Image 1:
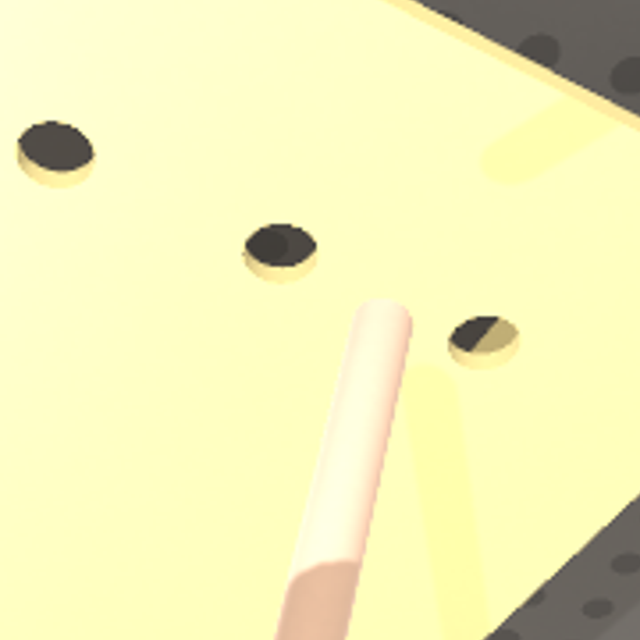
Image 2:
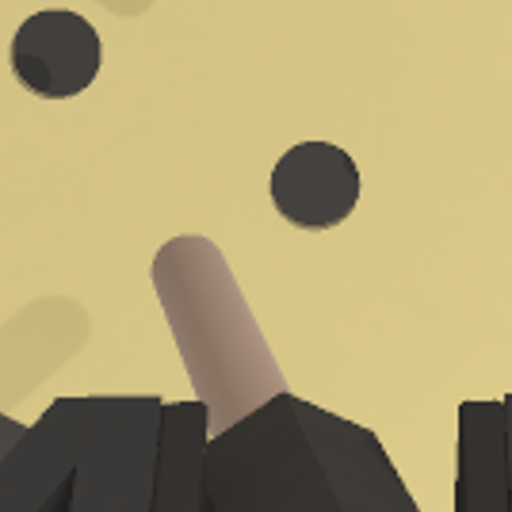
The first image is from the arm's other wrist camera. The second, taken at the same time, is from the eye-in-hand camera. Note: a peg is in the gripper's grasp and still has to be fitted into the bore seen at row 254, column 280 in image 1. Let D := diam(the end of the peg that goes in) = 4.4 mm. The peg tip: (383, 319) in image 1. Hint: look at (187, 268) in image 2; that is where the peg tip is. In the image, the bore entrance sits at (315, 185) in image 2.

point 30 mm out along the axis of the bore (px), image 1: (273, 556)
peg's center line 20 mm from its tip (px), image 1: (338, 516)
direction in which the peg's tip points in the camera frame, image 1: [0.20, -0.78, 0.60]
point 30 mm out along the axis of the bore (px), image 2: (307, 275)
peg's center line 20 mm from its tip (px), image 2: (228, 360)
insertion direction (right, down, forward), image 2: [-0.12, -0.01, 0.99]
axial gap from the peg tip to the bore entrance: 11 mm
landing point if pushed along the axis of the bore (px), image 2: (197, 237)
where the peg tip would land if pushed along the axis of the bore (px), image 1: (381, 221)

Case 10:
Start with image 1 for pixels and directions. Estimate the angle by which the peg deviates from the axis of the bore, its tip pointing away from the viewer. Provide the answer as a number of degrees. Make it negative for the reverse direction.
+3.8

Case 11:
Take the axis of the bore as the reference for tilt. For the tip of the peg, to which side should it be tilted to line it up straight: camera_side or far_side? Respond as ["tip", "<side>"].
["tip", "camera_side"]

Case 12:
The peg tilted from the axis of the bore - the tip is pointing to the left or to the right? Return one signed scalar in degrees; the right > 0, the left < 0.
+9.4

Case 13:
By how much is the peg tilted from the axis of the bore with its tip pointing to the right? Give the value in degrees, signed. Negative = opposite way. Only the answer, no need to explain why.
+9.4

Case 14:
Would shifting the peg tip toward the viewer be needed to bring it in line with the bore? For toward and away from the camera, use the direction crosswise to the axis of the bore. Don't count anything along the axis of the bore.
no

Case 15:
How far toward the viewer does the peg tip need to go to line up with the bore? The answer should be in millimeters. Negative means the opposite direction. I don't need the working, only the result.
-3

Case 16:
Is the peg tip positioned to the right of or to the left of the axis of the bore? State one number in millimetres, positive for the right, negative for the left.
+8

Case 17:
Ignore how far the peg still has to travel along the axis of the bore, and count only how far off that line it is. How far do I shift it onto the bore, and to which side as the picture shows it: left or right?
8 mm to the left

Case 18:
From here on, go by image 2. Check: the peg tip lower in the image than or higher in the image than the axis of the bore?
lower

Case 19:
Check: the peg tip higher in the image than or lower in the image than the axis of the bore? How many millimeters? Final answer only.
3 mm lower
